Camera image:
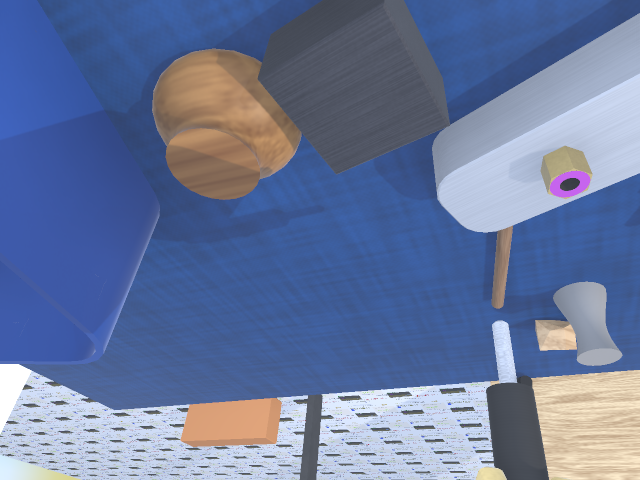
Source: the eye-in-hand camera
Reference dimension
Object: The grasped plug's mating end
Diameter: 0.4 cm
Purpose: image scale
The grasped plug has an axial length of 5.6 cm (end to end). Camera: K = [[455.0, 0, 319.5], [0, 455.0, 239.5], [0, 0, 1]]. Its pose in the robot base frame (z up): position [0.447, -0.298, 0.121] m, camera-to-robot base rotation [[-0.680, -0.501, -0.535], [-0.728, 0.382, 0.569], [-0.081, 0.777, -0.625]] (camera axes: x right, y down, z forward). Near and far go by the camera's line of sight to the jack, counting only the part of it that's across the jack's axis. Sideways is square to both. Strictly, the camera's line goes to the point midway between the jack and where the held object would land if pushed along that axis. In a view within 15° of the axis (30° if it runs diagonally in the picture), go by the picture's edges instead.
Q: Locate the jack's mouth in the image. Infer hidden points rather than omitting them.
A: [569, 184]
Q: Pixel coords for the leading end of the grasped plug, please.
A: [499, 323]
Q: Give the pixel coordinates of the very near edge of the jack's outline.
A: [568, 178]
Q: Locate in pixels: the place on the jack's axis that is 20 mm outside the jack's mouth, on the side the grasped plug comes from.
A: [592, 246]
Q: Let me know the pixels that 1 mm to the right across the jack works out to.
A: 4.5
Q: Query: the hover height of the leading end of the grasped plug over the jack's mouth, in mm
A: 27.0 mm
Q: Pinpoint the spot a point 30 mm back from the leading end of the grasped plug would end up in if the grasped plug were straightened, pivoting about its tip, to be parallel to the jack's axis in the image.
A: [522, 443]
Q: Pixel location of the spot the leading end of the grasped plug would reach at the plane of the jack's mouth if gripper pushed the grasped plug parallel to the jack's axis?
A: [484, 242]
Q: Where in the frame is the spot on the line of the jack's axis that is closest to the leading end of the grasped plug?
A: [602, 271]
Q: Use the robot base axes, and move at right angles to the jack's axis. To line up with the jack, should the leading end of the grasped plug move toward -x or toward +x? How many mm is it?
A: +x, 8.7 mm
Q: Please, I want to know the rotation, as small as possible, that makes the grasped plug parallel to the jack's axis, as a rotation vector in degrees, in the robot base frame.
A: [2, 0, 0]
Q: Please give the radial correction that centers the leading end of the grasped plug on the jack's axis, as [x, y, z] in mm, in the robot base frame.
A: [8.7, -27.6, 0.0]
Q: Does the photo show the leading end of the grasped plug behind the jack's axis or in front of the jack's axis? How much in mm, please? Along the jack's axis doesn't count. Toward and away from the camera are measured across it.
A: Behind, 15.7 mm
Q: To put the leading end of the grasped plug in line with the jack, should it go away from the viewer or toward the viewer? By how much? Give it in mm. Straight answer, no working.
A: Toward, 15.7 mm
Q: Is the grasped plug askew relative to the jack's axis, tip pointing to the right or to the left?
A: Right
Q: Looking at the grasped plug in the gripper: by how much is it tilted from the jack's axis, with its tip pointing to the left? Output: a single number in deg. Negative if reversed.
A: -2
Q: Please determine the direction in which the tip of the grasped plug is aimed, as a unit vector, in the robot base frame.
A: [0.00, -0.04, -1.00]
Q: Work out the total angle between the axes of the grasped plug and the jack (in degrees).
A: 2°
